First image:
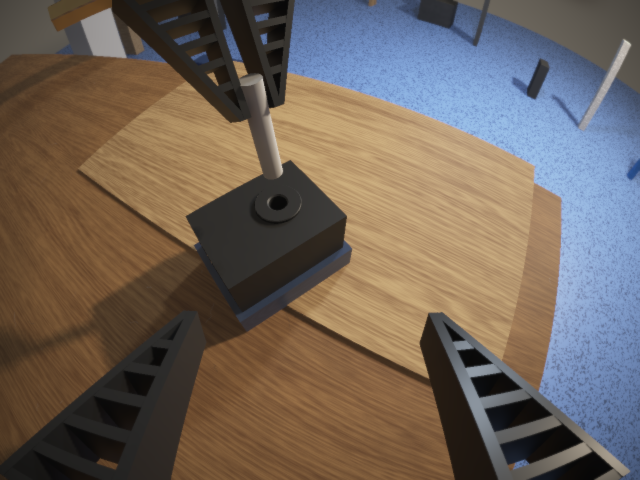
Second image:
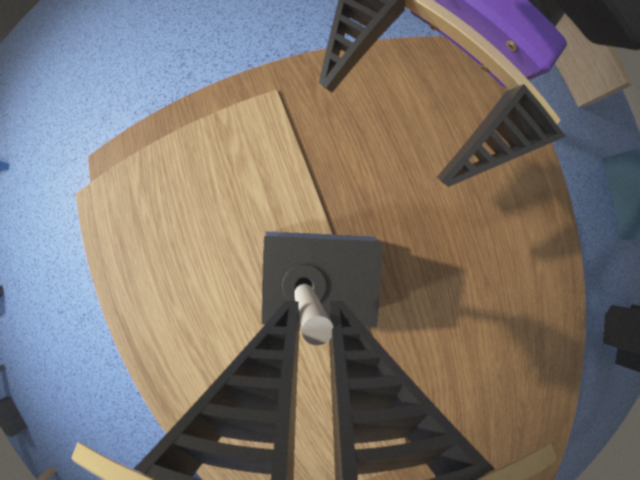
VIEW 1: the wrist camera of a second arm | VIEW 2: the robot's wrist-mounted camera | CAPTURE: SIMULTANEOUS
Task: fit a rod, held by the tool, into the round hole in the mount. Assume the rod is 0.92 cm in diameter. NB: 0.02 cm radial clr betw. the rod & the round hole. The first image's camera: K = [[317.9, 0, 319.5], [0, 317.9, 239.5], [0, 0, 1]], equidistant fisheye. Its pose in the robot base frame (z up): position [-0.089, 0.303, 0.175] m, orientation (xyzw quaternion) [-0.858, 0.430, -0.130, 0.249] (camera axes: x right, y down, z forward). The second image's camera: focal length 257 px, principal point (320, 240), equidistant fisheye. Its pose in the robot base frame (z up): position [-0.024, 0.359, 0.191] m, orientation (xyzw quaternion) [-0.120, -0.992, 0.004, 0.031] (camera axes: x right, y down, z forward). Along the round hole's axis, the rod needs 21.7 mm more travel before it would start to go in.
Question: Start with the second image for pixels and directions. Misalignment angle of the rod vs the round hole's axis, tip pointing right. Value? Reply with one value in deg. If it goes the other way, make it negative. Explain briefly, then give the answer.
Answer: Tip at (304, 293)
30 mm back along its center line: (310, 312)
If it were straight, that would be at (304, 309)
The difference has a component of 6.2 px right
At about 2.8 px/mm, that's 6.2 / 2.8 = 2.2 mm
Its tail end leans asin(2.2 / 30) = 4° that way, so its tip points left
=> -4

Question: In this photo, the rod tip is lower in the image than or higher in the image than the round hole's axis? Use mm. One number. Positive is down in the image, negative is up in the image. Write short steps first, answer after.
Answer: Tip at (304, 293), round hole at (304, 286)
Gap along the axis ≈ 21.7 mm
Pushed straight in, it lands at (304, 286)
Its miss has a component of 0.2 px down in the image
Scale that way ≈ 1.77 px/mm
Offset = 0.2 / 1.77 = 0.1 mm
=> 0.1

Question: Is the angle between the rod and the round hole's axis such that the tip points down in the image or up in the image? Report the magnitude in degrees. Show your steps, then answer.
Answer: Tip at (304, 293)
30 mm back along its center line: (310, 312)
If it were straight, that would be at (304, 309)
The difference has a component of 2.3 px down in the image
At about 2.68 px/mm, that's 2.3 / 2.68 = 0.9 mm
Its tail end leans asin(0.9 / 30) = 2° that way, so its tip points up in the image
=> 2° up
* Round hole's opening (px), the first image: (277, 202)
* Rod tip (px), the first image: (272, 172)
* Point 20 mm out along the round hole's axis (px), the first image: (273, 174)
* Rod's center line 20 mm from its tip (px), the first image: (264, 139)
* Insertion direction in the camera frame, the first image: [-0.01, 0.54, 0.84]
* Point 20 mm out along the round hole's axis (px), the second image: (304, 293)
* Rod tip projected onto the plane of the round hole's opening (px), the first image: (277, 202)

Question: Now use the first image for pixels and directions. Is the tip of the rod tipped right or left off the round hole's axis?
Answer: Right
